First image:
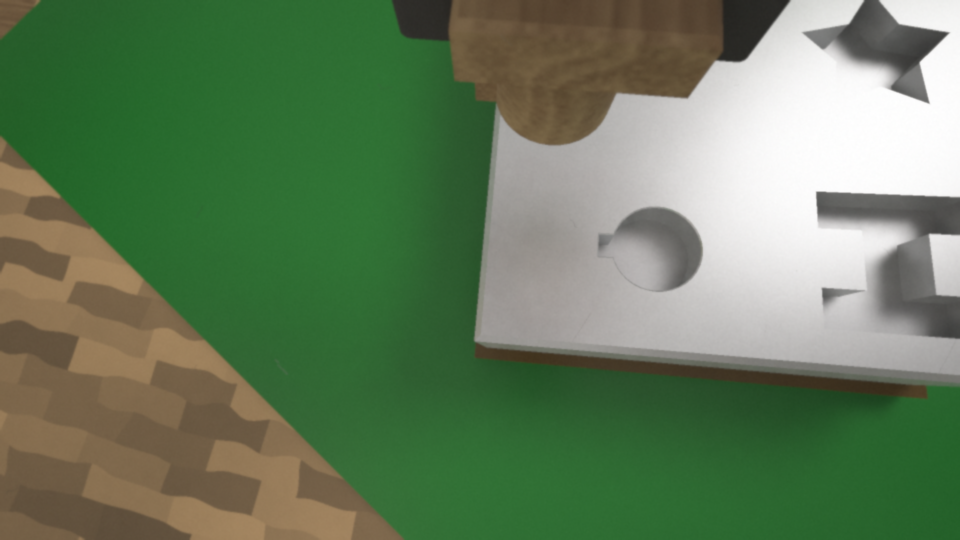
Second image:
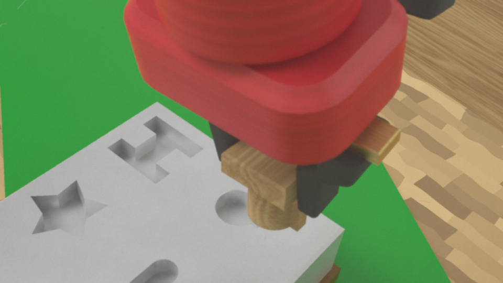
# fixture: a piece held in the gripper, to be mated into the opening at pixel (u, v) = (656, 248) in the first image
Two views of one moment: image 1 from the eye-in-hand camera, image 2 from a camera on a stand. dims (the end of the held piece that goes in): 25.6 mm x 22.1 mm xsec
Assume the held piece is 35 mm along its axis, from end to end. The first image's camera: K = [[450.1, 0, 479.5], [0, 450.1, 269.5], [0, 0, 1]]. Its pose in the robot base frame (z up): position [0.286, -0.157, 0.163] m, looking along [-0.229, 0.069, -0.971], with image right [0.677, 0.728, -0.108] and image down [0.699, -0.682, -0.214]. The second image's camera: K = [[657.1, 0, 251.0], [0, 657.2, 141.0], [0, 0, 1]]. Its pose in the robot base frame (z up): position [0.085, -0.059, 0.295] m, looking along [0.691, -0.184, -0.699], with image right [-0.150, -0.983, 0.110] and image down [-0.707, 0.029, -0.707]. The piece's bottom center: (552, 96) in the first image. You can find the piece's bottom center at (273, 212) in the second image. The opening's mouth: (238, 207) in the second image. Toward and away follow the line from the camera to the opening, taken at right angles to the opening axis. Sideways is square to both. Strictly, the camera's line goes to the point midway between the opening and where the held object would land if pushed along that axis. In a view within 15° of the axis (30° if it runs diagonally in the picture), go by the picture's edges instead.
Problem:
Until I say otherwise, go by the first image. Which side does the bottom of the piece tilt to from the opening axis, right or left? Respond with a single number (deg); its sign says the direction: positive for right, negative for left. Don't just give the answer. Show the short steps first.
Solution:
Bottom at (552, 96)
20 mm back along its center line: (570, 17)
If it were straight, that would be at (558, 18)
The difference has a component of 10.3 px right
At about 6.49 px/mm, that's 10.3 / 6.49 = 1.6 mm
Its upper end leans asin(1.6 / 20) = 5° that way, so its bottom points left
=> -5
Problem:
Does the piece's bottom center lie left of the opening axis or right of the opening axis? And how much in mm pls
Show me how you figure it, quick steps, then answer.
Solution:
Bottom at (552, 96), opening at (656, 248)
Gap along the axis ≈ 38.5 mm
Pushed straight in, it lands at (545, 178)
Its miss has a component of 129.8 px left
Scale that way ≈ 3.79 px/mm
Offset = 129.8 / 3.79 = 34.2 mm
=> 34.2 mm left
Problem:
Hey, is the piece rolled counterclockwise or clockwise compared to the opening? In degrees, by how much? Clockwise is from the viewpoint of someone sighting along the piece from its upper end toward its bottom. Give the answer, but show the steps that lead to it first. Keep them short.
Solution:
Across its bottom, its midline runs from (492, 91) to (612, 101)
Matched to the opening, that would run from (492, 92) to (612, 100)
So it's rolled about 1° clockwise
=> 1° clockwise
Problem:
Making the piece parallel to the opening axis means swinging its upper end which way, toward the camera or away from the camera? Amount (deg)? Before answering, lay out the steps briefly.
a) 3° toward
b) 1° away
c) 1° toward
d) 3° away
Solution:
If it were straight, the piece would be seen about 33° from end-on
It's seen about 34° from end-on
Its upper end leans 34 - 33 = 1° away from the camera, so its bottom points toward the camera
=> c
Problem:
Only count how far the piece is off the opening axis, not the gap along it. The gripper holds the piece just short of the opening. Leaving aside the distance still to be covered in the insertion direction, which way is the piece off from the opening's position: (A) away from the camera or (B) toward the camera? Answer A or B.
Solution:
A
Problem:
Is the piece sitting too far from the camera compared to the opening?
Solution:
Yes
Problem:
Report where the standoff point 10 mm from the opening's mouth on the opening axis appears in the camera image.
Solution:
(668, 237)
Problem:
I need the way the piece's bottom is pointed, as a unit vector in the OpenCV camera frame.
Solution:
[0.02, 0.22, 0.98]
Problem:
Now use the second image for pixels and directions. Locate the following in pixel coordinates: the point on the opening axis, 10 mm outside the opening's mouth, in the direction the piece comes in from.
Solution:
(240, 194)
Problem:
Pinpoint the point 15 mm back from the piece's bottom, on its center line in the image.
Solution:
(275, 186)
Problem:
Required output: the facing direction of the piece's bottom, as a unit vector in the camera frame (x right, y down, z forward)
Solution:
[-0.04, 0.74, 0.67]
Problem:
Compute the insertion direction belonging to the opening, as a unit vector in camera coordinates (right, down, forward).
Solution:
[-0.11, 0.71, 0.70]
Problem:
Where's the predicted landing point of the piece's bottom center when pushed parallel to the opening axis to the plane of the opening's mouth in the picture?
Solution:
(262, 265)
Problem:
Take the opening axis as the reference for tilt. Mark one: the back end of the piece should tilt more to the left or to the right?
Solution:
right
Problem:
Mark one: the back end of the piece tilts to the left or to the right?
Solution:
left
